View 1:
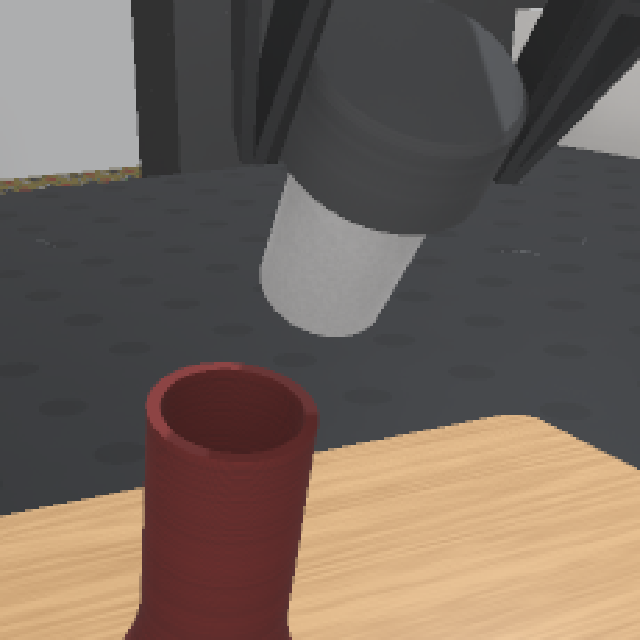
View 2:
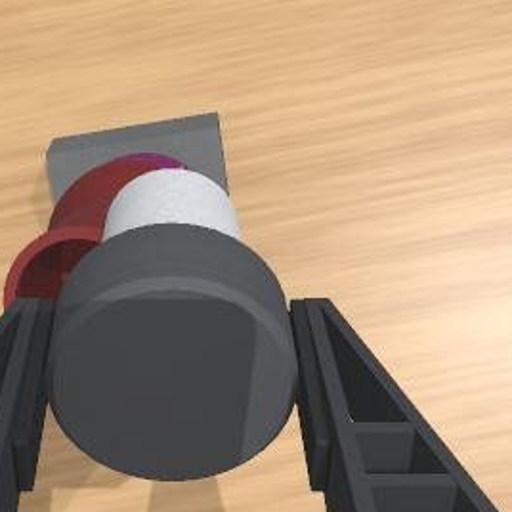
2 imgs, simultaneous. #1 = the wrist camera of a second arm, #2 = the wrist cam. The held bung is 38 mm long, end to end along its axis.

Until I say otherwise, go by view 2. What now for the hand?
Swing the held bung's tail end 4.6° left and 20.2° up in the image, pivoting on its tip. Move the held bung 15 mm left and 13 mm down in the image. Then push it straight in.
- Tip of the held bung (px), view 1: (321, 285)
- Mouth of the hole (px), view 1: (233, 409)
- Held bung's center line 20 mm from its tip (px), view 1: (367, 181)
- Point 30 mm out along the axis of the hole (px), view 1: (252, 205)
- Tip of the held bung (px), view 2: (171, 229)
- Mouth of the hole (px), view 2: (79, 304)
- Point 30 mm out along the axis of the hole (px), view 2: (39, 350)
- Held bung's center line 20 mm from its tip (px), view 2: (171, 304)
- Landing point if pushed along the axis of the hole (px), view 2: (178, 219)
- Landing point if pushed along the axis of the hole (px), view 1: (311, 353)

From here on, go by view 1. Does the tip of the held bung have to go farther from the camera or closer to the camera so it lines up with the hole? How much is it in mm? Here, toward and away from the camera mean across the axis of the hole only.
17 mm closer

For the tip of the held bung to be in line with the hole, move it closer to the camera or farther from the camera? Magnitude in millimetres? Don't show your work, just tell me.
17 mm closer
